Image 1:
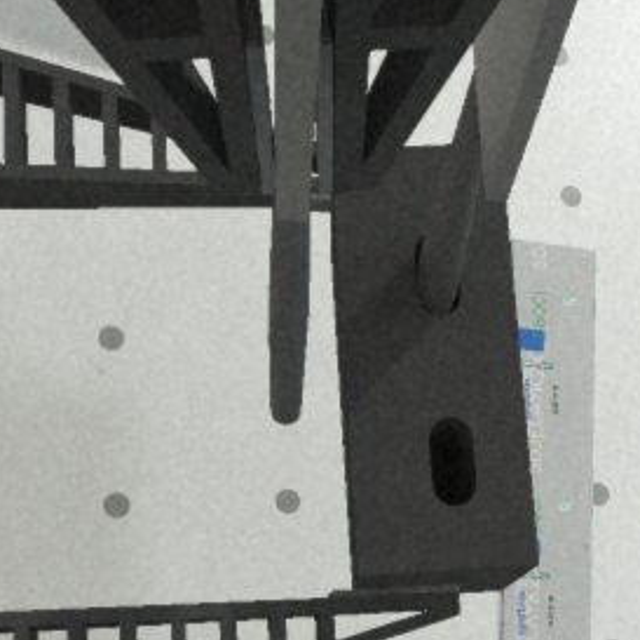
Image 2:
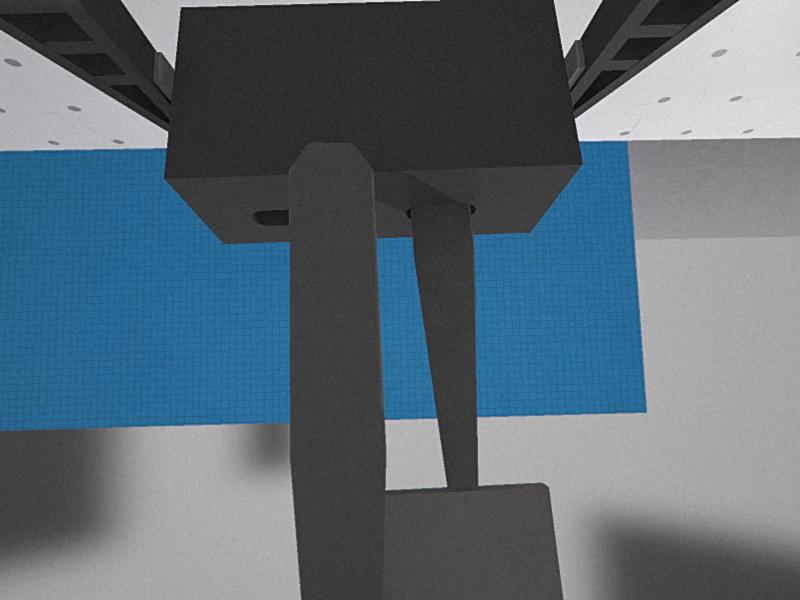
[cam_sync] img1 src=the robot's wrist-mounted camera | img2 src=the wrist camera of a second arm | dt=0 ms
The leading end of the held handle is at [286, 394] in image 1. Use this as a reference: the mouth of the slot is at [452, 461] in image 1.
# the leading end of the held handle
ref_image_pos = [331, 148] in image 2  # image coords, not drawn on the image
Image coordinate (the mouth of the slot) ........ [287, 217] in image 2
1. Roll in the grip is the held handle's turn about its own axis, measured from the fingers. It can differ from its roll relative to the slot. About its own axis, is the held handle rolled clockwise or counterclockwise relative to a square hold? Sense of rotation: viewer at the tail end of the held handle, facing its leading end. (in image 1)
Clockwise
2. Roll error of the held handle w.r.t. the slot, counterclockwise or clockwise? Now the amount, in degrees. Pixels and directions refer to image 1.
Clockwise, 5°
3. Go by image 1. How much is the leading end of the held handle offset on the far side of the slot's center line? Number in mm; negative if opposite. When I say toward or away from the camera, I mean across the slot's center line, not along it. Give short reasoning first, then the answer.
Image 1: leading end at [286, 394], slot at [452, 461]
Image 2: leading end at [331, 148], slot at [287, 217]
Let g be the gap along the axis, d the offset away from image 1's camera, and s the offset to the right in image 1
s ≈ -28.2 mm
In image 1 it looks -2.2 mm out along the axis: 0.26 g + 0.92 d + 0.3 s = -2.2
In image 2 it looks -10.7 mm out along the axis: 0.9 g + 0.43 s = -10.7
Solving: g = 1.6 mm, d = 6.4 mm
Answer: 6.4
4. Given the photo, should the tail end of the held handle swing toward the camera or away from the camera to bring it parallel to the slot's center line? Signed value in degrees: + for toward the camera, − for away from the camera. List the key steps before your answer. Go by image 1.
Leading end at [286, 394]
50 mm back along its center line: [290, 259]
If it were straight, that would be at [268, 263]
The difference has a component of 7.3 px away from the camera
At about 8.32 px/mm, that's 7.3 / 8.32 = 0.9 mm
Its tail end leans asin(0.9 / 50) = 1° that way, so its leading end points toward the camera
Answer: 1
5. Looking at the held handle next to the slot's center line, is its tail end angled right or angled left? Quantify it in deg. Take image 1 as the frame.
Right, 3°
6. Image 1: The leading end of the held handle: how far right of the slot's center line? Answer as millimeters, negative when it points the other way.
-28.2
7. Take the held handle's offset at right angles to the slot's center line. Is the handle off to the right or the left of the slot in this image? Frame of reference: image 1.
The left
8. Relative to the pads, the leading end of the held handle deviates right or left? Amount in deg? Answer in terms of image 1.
Left, 3°
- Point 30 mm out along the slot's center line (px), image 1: [478, 408]
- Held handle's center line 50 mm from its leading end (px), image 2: [340, 503]
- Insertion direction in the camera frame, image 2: [-0.04, -0.96, 0.26]
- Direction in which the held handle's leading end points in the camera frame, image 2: [-0.05, -0.98, 0.21]
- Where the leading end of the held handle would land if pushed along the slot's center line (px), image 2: [330, 138]
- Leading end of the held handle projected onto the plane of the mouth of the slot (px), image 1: [286, 398]
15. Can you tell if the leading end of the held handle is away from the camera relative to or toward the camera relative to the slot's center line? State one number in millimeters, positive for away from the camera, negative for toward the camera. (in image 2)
-28.0
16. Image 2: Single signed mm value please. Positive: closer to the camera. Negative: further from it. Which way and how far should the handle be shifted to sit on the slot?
-28.0
